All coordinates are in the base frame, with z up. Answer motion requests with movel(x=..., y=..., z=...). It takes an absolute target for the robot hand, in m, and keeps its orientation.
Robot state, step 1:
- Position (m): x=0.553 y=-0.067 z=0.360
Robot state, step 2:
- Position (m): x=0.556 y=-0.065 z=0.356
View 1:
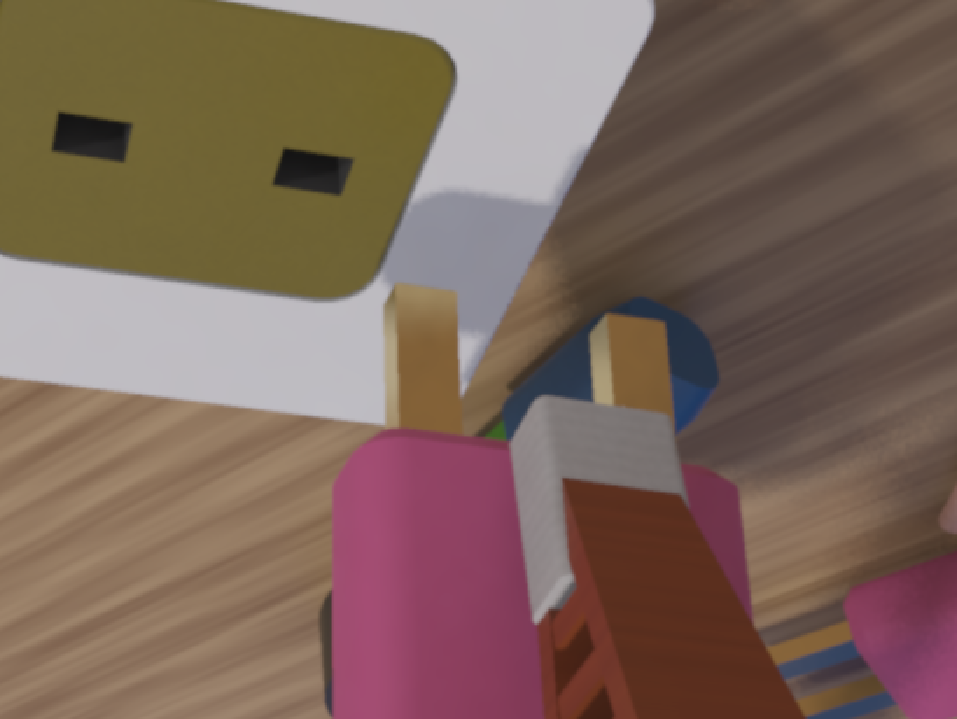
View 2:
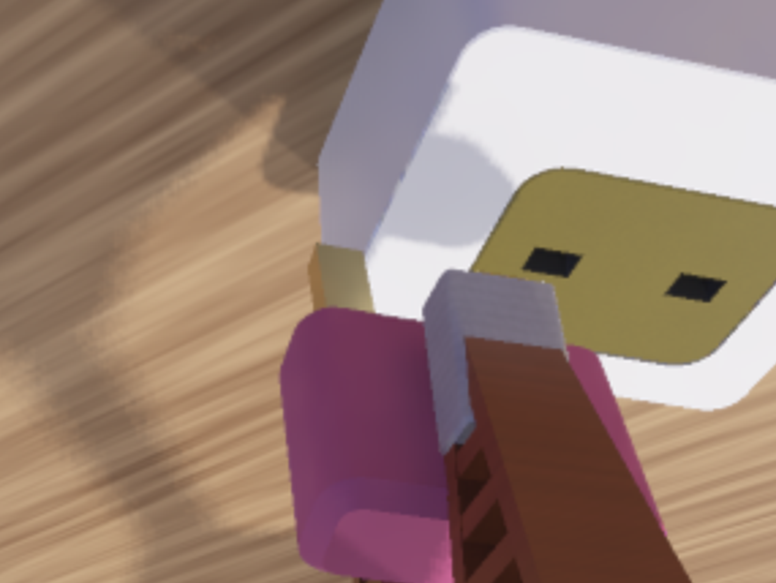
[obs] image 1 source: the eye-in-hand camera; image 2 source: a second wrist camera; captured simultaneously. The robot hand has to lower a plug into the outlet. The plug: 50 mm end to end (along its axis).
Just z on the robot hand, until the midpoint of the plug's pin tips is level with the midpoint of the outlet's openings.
movel(x=0.556, y=-0.065, z=0.346)

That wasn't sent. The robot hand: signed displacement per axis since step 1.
x=0.003 y=0.002 z=-0.004

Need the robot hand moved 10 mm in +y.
movel(x=0.556, y=-0.055, z=0.356)
